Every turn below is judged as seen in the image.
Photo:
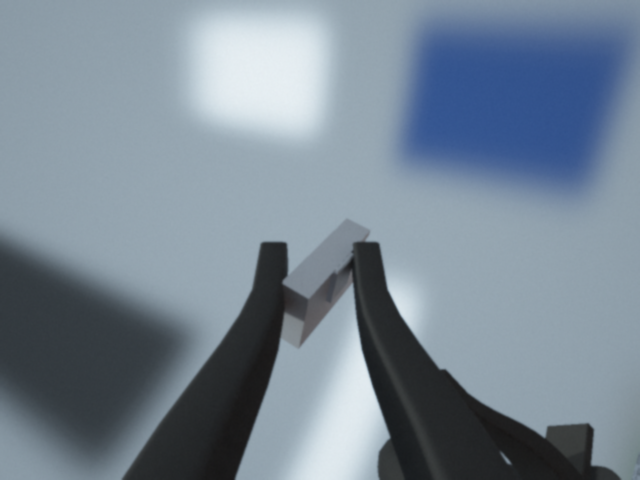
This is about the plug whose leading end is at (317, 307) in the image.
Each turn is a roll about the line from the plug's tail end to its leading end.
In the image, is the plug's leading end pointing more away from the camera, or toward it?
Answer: Away
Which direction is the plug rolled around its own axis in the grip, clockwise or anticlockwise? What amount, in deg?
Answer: Clockwise, 32°
